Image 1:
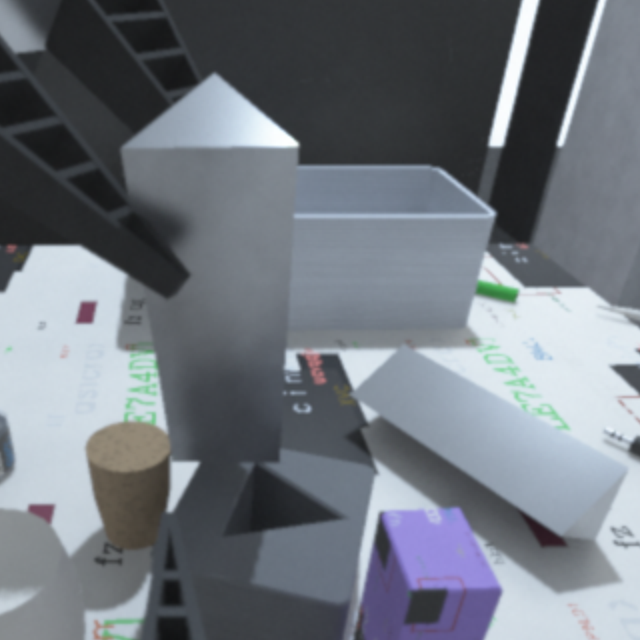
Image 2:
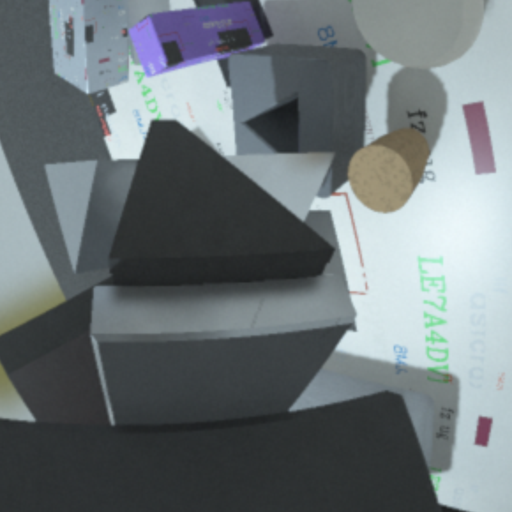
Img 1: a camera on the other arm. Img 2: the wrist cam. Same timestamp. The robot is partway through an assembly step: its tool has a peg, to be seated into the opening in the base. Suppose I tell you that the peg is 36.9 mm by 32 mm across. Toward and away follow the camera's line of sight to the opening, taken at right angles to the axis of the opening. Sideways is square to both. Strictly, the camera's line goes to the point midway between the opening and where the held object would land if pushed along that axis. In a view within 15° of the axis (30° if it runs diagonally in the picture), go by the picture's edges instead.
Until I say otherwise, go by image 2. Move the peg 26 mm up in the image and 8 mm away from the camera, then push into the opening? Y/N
No. Tilt the peg's tail end 16° down in the image and 9° away from the camera, pivoting on its tip. Roll it 15° counterclockwise, as seen from its tail end. Then make that move, and push it straight in.
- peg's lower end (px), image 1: (226, 437)
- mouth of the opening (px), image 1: (273, 502)
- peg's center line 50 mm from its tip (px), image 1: (221, 335)
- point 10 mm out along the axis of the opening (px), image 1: (275, 479)
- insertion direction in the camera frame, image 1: [-0.02, 0.81, 0.58]
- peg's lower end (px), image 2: (302, 177)
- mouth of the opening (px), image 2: (278, 130)
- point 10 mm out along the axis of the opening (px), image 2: (266, 135)
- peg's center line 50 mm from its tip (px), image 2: (230, 184)
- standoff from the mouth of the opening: 11 mm
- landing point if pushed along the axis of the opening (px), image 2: (314, 168)
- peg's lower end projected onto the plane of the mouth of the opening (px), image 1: (225, 462)
